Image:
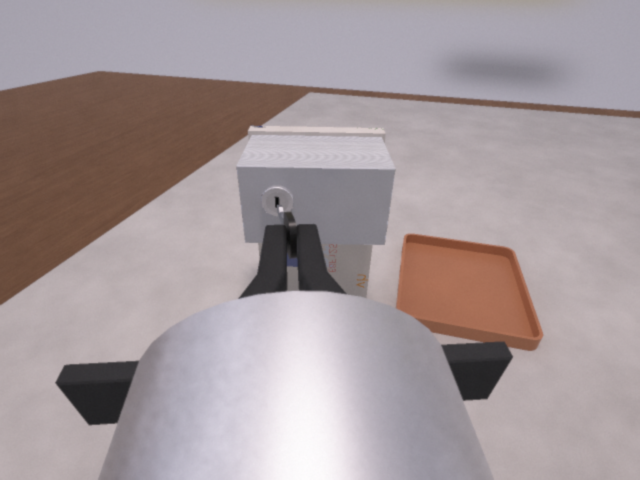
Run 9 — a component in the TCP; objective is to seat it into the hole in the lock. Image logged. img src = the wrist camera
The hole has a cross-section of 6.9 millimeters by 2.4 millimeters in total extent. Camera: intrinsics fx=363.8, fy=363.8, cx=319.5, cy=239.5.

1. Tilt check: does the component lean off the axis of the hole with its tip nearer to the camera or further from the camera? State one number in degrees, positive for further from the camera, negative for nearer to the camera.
12

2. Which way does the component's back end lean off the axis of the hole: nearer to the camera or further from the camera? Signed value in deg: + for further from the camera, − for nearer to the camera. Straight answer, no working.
-12

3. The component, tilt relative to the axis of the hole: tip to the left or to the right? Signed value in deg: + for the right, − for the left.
-11

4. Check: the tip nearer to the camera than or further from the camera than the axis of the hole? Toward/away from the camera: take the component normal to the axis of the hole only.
nearer

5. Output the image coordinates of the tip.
(278, 206)

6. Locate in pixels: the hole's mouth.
(277, 202)

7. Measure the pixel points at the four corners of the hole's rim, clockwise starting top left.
(274, 196), (279, 196), (279, 208), (275, 207)

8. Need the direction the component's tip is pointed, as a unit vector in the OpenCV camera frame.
[-0.23, -0.40, 0.88]

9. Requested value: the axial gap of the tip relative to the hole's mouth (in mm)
7.2
